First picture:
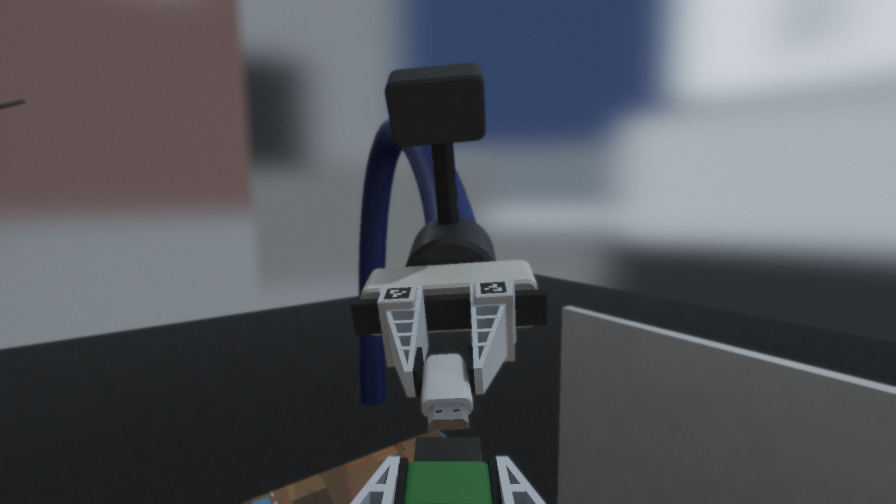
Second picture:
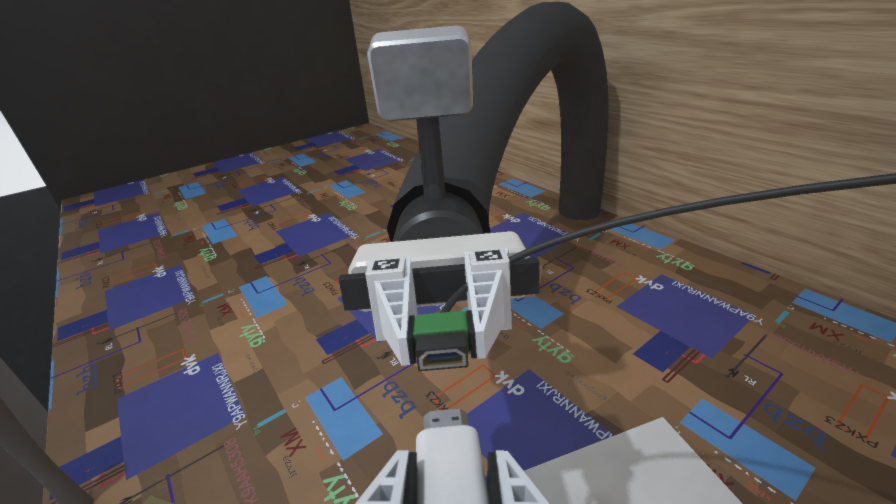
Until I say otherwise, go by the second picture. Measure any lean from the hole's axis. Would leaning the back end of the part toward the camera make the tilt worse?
No
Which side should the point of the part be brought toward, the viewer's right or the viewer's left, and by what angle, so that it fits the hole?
The viewer's right, 3°
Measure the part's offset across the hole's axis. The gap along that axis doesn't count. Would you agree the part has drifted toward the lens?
No
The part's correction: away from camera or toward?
Toward the camera.
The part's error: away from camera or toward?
Away from the camera.
